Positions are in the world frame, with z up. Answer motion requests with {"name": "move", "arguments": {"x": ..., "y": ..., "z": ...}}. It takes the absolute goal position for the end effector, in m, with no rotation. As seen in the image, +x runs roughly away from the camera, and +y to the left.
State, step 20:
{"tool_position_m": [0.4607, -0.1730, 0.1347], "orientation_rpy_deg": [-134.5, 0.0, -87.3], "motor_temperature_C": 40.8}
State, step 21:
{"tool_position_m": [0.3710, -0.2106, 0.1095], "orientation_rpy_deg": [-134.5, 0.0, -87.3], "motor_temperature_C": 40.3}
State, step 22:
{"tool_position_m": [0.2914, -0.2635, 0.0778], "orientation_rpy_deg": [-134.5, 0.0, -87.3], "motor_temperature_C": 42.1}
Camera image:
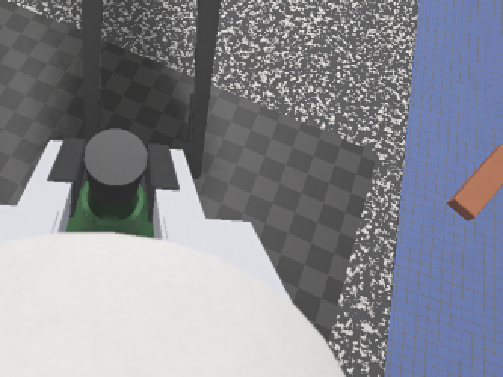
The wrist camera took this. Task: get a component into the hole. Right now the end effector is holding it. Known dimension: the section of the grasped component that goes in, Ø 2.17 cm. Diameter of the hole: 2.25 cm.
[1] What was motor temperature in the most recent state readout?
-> 42.1 C
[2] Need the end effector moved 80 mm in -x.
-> {"name": "move", "arguments": {"x": 0.2114, "y": -0.2635, "z": 0.0778}}
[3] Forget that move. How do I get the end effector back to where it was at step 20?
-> {"name": "move", "arguments": {"x": 0.4607, "y": -0.1730, "z": 0.1347}}
